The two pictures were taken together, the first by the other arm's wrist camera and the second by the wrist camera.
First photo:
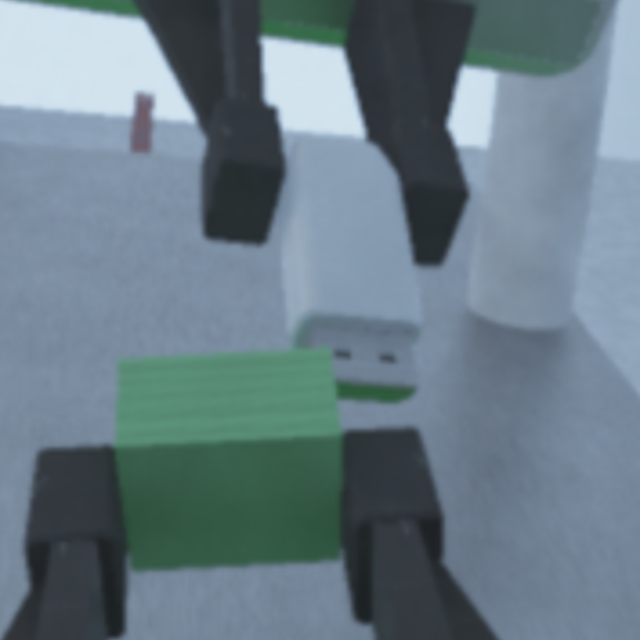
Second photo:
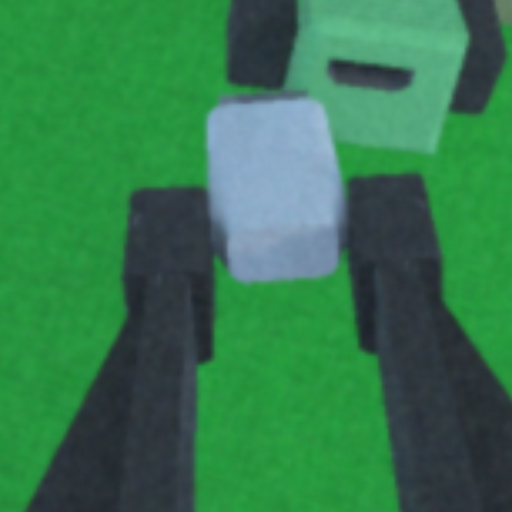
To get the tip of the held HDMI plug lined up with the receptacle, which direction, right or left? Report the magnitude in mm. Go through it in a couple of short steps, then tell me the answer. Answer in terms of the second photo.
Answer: Tip at (263, 104), receptacle at (369, 76)
Gap along the axis ≈ 3.7 mm
Pushed straight in, it lands at (263, 91)
Its miss has a component of 107.6 px left
Scale that way ≈ 6.16 px/mm
Offset = 107.6 / 6.16 = 17.5 mm
Answer: Right, 17.5 mm
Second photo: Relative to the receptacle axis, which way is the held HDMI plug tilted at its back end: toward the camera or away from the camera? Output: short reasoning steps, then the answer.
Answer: If it were straight, the held HDMI plug would be seen about 34° from end-on
It's seen about 25° from end-on
Its back end leans 34 - 25 = 9° toward the camera, so its tip points away from the camera
Answer: Toward
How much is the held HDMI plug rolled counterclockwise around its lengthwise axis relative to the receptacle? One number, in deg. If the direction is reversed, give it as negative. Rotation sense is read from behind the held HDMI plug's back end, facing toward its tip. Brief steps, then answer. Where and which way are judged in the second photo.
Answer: Across its tip, its midline runs from (220, 107) to (307, 101)
Matched to the receptacle, that would run from (220, 98) to (306, 110)
So it's rolled about 13° counterclockwise
Answer: +13
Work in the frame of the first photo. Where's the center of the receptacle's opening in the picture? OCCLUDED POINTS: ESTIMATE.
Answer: (240, 389)
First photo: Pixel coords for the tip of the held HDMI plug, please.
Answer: (364, 392)
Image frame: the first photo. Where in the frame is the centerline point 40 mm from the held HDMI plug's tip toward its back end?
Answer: (335, 175)
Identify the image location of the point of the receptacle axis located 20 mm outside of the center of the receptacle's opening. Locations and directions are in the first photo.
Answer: (234, 284)
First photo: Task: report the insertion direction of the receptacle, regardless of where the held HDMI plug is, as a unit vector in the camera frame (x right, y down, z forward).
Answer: [0.03, 0.61, -0.79]
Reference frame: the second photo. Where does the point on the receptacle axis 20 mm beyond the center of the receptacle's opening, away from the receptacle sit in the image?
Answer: (384, 149)
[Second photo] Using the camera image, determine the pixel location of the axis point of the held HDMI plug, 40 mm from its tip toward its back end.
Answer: (281, 237)
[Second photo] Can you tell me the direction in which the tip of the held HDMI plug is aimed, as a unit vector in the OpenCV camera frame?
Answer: [-0.05, -0.32, 0.94]
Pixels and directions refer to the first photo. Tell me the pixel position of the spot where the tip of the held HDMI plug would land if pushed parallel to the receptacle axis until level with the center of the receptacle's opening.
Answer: (367, 413)
